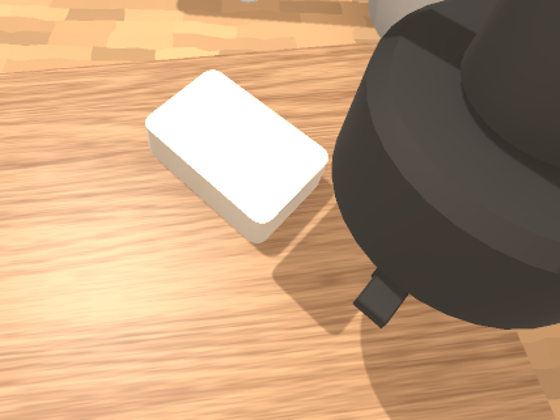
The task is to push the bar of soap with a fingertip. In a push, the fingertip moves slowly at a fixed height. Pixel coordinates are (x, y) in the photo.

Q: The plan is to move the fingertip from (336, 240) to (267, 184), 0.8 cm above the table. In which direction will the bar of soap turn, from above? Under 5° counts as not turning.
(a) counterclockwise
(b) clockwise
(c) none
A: c
